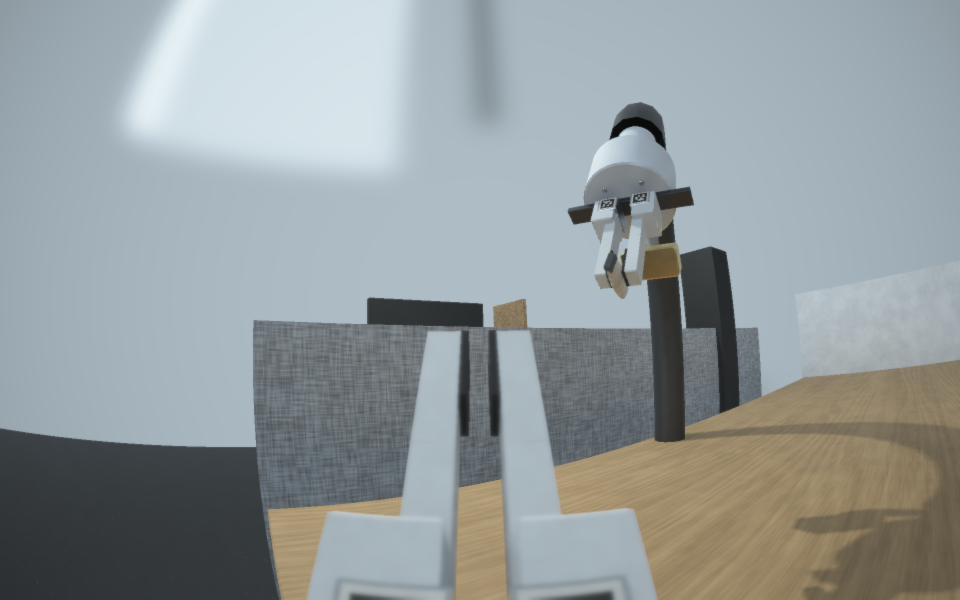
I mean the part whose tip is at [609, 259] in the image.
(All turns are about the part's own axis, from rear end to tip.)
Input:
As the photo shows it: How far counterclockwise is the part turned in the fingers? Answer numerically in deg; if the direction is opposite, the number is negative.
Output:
-20
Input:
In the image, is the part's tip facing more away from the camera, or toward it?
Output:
Toward
